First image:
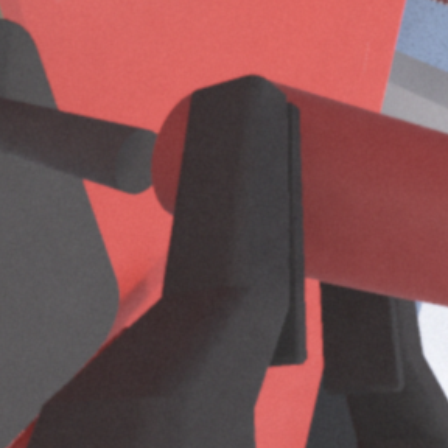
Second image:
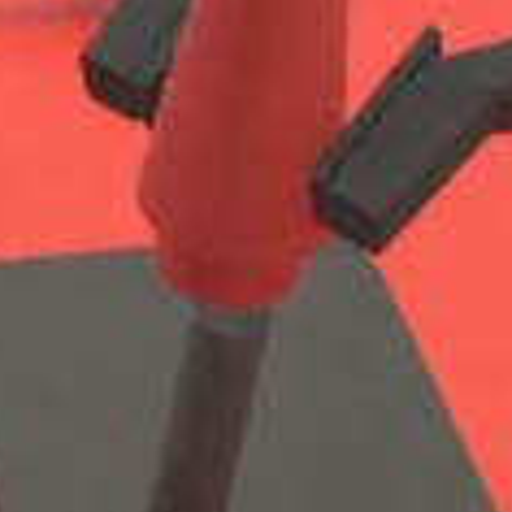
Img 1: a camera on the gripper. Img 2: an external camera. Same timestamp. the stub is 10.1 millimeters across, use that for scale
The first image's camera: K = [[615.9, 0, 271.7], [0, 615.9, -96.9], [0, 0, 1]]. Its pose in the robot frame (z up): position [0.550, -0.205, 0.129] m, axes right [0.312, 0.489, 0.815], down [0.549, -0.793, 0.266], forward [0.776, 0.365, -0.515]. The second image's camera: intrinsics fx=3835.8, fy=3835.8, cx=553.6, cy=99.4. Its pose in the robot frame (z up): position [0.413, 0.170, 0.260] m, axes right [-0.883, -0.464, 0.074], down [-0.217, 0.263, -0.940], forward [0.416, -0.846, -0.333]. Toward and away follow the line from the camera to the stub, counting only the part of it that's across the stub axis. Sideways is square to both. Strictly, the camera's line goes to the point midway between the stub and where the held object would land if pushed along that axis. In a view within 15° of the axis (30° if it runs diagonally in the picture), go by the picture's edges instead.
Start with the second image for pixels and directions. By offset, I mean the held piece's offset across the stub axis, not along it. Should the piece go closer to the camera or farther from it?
Farther
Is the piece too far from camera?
No
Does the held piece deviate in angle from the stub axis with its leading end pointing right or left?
Right
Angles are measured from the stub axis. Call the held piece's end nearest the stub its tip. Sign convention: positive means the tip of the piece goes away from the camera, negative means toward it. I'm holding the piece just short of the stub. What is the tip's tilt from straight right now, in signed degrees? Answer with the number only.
-2
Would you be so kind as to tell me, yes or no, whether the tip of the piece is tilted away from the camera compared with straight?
No
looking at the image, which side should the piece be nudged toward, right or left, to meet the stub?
right
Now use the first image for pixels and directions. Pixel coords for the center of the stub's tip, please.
(140, 161)
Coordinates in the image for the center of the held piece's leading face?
(195, 152)
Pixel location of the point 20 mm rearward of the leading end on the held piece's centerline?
(301, 179)
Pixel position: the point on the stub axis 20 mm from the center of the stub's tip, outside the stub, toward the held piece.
(230, 185)
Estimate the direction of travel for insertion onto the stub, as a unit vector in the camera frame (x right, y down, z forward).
[-0.78, 0.09, 0.62]
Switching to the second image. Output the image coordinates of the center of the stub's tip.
(233, 310)
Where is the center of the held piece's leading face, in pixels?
(227, 260)
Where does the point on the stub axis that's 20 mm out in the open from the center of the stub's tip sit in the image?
(260, 192)
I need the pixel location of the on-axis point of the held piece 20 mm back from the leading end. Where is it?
(249, 135)
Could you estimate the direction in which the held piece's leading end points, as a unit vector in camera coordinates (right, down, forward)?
[-0.18, 0.78, 0.60]
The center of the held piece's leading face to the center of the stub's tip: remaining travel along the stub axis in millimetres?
10.4 mm
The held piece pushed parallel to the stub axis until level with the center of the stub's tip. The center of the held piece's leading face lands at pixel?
(213, 321)
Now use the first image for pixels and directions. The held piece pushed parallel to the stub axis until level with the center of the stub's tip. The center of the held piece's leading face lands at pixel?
(151, 141)
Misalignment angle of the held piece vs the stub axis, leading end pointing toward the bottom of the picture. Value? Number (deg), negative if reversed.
-1
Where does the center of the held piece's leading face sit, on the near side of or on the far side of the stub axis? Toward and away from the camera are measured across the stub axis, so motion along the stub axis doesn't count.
Far side
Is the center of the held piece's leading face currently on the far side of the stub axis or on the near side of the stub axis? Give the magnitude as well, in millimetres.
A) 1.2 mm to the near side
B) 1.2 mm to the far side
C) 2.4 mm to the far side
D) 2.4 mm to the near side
B
